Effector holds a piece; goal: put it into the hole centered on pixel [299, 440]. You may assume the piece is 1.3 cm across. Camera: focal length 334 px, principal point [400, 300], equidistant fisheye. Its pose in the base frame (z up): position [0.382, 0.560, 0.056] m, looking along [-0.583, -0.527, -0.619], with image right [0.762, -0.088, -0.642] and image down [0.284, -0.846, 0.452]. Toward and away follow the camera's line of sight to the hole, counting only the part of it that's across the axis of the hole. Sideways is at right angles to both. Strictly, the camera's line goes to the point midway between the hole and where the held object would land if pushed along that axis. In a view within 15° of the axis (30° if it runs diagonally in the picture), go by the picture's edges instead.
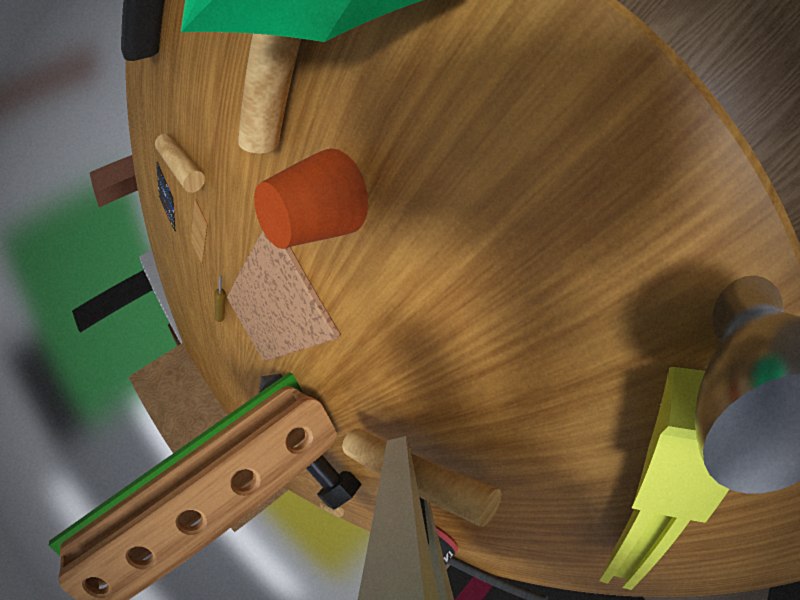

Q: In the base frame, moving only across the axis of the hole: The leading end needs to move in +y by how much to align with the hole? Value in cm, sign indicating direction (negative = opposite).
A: -1.03
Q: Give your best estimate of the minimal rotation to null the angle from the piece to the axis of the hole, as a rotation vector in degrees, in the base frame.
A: [0, 0, 0]
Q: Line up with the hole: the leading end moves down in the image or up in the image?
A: Down
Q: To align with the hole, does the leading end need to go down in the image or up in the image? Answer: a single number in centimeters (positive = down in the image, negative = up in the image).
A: 1.37
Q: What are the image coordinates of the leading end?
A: [355, 442]
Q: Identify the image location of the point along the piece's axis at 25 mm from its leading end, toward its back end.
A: [396, 464]
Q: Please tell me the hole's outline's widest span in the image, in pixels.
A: 25
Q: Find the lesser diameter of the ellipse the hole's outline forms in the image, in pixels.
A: 21
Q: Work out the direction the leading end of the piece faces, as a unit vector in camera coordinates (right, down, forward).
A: [-0.71, -0.04, 0.71]
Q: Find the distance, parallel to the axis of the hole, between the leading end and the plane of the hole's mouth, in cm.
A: 4.22 cm
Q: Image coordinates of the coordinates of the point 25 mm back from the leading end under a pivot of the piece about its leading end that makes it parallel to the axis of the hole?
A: [396, 464]
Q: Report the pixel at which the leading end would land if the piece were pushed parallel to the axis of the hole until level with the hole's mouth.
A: [305, 413]
